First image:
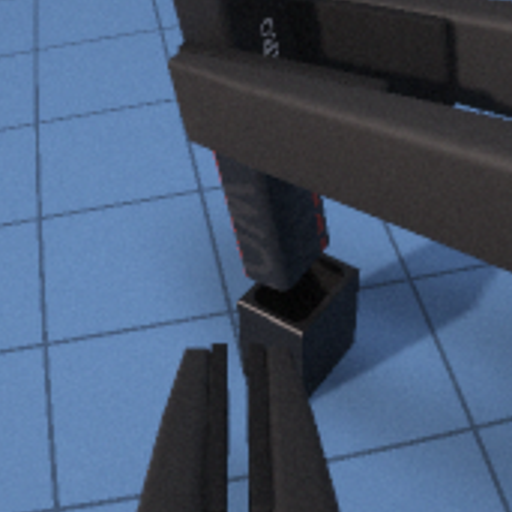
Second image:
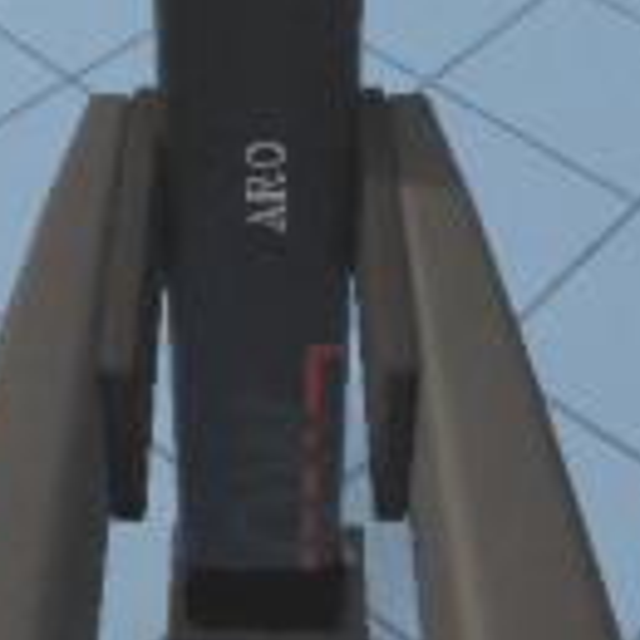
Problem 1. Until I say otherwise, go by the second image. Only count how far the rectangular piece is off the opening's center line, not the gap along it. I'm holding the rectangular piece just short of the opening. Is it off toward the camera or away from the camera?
It's off away from the camera.
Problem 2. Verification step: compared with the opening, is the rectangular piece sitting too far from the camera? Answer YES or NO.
YES
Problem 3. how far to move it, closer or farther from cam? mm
closer, 2 mm
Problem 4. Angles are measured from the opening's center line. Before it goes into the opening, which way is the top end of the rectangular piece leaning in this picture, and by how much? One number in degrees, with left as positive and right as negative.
3.3°
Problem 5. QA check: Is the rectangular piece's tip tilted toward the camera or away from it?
The tip is tilted 8.2° toward the camera.
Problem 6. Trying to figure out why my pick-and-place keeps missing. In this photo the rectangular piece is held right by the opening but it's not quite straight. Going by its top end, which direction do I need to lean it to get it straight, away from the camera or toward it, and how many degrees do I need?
Toward the camera, 8.2°
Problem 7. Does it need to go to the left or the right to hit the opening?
right
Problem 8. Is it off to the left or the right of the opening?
left
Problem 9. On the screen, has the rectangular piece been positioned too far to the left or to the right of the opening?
It has been positioned too far to the left.
